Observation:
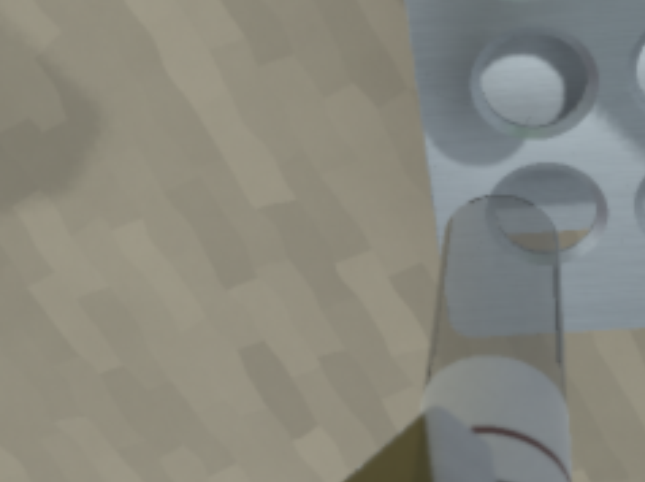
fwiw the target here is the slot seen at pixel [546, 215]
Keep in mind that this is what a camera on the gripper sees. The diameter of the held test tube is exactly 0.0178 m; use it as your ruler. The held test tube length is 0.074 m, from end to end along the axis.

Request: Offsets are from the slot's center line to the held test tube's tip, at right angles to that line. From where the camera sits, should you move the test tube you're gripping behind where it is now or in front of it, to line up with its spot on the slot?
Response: Behind
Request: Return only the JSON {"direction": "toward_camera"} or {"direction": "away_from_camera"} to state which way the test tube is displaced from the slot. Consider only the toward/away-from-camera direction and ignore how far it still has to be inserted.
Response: {"direction": "toward_camera"}
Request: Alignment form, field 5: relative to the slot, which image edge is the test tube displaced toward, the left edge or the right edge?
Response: Left edge
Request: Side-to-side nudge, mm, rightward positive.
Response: 8 mm
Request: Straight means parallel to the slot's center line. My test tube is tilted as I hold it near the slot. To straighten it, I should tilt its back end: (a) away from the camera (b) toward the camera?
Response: a
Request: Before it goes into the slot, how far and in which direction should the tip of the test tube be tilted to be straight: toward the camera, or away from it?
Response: 2° toward the camera
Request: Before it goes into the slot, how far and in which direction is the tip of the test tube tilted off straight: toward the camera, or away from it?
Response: 2° away from the camera
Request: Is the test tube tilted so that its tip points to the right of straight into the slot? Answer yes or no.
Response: yes
